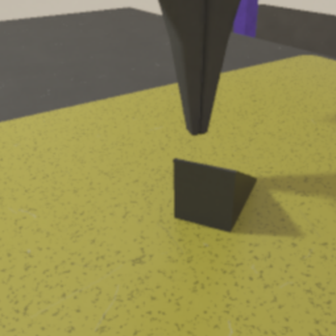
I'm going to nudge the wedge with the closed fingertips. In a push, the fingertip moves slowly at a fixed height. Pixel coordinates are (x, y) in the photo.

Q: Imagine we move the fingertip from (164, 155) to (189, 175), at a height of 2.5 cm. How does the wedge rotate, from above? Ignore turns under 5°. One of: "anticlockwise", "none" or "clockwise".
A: anticlockwise
